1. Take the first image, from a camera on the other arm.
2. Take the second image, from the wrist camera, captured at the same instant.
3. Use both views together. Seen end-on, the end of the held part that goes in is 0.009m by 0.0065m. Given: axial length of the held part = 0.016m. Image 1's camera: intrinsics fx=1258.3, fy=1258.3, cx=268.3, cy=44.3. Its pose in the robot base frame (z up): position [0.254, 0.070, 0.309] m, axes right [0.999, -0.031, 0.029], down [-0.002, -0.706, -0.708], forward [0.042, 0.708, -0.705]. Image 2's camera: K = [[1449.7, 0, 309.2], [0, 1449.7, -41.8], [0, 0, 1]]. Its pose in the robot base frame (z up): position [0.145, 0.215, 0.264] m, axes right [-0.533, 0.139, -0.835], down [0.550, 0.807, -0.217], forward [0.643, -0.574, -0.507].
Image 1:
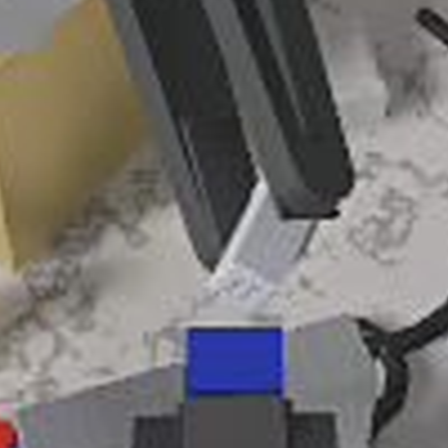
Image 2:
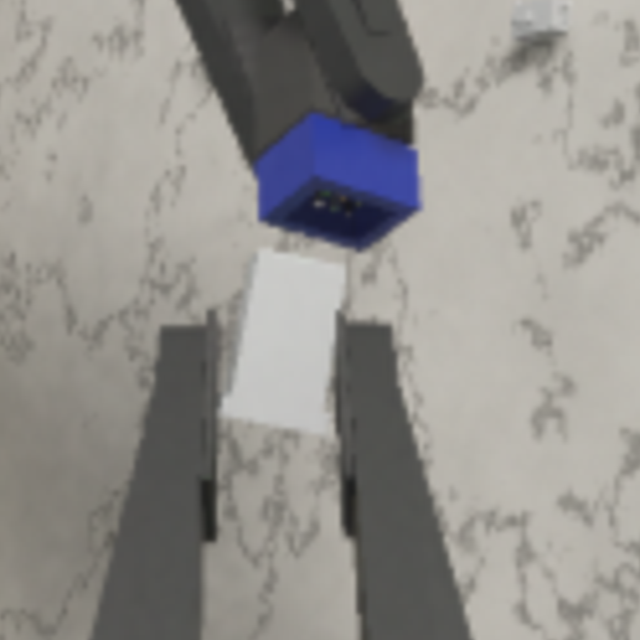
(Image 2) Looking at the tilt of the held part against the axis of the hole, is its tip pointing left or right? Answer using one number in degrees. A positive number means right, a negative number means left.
12

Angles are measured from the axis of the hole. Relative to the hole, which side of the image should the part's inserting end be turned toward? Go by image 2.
Left

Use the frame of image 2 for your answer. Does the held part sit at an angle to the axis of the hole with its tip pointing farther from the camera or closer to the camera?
closer

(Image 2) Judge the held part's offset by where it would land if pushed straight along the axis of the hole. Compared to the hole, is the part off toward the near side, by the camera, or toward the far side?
Toward the near side, 1.7 mm.

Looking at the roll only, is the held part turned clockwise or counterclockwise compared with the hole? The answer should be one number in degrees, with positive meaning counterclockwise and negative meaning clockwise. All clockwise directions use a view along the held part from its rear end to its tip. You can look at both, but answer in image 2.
21

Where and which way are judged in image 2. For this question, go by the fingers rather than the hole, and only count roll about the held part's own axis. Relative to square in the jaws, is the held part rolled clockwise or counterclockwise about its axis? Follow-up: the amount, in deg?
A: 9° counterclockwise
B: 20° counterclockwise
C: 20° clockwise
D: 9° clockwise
D

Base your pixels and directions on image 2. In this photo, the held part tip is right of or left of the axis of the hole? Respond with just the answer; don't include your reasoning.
left

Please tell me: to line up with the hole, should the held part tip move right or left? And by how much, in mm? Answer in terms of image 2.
4.4 mm right
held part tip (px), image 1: [242, 289]
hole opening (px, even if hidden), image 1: [234, 351]
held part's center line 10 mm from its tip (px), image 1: [275, 222]
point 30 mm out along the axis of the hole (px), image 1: [231, 138]
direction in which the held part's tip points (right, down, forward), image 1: [-0.39, 0.71, -0.59]
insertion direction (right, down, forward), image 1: [0.03, 0.79, -0.61]
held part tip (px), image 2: [298, 259]
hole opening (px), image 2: [339, 215]
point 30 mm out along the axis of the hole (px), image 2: [352, 505]
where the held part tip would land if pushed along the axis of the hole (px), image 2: [296, 209]
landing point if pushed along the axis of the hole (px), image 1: [243, 335]

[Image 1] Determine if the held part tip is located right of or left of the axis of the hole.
right

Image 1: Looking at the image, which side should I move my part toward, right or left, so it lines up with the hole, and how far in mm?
Left, 1.1 mm
